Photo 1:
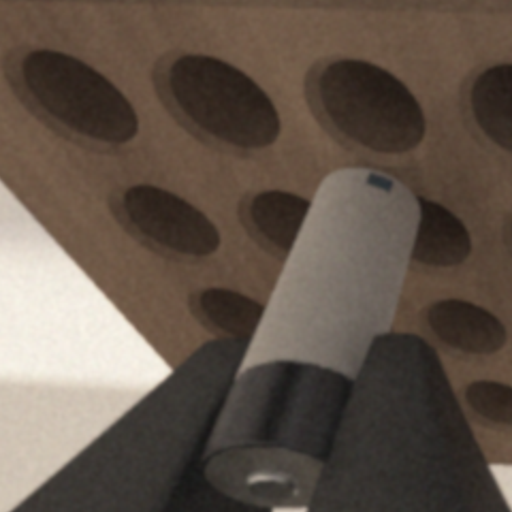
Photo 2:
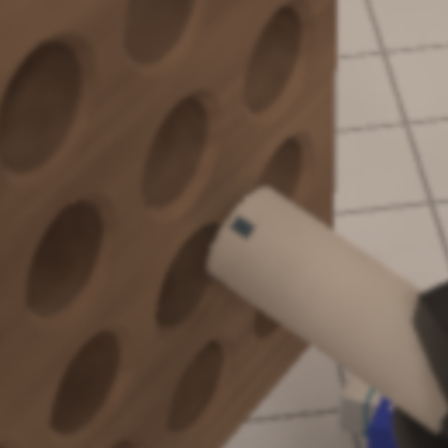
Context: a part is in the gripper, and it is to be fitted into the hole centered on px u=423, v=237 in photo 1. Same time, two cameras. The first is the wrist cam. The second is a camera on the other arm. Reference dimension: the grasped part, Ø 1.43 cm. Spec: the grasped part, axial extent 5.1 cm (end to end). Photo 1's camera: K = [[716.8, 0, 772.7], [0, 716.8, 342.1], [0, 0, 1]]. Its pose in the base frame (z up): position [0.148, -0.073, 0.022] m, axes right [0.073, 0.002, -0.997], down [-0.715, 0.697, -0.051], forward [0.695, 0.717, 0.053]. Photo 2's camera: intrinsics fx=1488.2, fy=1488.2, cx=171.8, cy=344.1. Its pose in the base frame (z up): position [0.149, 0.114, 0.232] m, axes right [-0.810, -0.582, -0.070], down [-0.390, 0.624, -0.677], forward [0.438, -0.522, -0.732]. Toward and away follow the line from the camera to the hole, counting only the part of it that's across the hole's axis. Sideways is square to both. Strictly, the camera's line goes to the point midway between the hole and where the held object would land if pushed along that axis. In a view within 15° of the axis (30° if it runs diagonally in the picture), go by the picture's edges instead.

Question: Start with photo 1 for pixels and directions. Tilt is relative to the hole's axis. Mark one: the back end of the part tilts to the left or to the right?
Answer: right
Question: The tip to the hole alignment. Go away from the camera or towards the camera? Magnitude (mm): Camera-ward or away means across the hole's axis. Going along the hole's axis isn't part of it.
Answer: Away, 2.4 mm
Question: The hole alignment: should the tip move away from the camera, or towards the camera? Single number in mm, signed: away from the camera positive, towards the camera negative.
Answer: 2.4
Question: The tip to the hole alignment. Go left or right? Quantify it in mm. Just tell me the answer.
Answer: Right, 8.9 mm
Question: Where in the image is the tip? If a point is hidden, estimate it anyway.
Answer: (371, 204)
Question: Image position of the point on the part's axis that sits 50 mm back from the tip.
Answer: (274, 479)
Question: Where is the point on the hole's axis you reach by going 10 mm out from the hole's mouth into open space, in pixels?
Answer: (397, 276)
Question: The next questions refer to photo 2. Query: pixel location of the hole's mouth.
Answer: (193, 283)
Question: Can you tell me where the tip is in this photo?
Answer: (237, 229)
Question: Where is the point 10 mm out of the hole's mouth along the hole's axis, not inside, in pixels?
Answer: (254, 310)
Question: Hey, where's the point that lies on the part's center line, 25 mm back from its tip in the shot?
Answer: (386, 331)
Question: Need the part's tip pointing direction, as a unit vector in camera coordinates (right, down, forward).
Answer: [-0.77, -0.56, 0.30]
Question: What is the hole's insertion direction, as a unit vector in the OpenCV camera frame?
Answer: [-0.81, -0.39, 0.44]
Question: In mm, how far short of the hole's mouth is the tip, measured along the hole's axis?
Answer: 2.1 mm
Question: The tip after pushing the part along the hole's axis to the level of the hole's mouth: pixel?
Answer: (225, 224)
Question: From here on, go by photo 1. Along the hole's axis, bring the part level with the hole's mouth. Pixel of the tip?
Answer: (377, 196)
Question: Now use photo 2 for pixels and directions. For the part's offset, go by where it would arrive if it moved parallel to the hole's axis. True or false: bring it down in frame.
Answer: True
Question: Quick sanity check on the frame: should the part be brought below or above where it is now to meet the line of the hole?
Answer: Below
